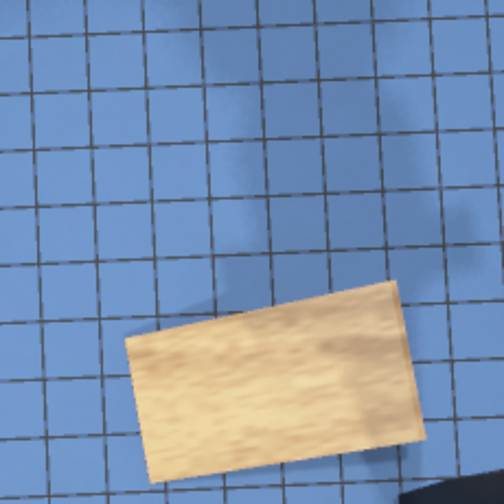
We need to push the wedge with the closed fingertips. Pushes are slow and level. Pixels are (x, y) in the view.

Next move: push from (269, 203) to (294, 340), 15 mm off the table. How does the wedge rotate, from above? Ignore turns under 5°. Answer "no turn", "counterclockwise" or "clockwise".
no turn
